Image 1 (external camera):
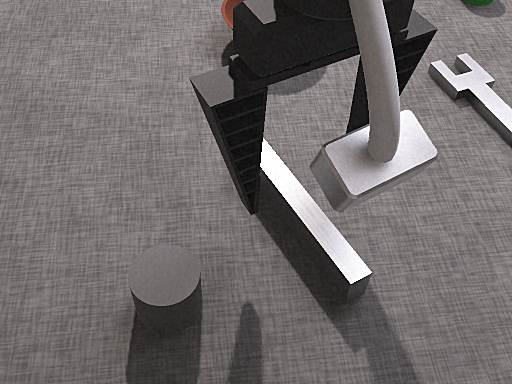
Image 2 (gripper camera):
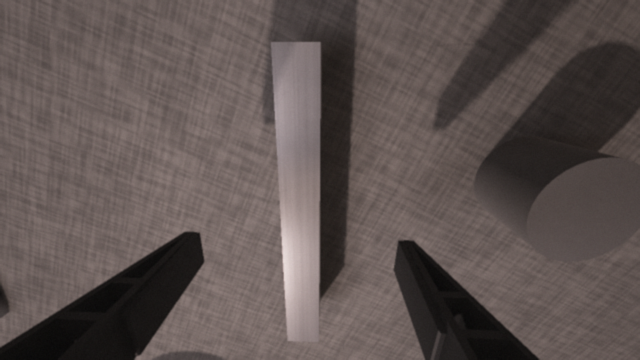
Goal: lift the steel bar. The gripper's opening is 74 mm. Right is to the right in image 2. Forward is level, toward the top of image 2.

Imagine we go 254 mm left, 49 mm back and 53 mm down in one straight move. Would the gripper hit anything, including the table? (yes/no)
yes
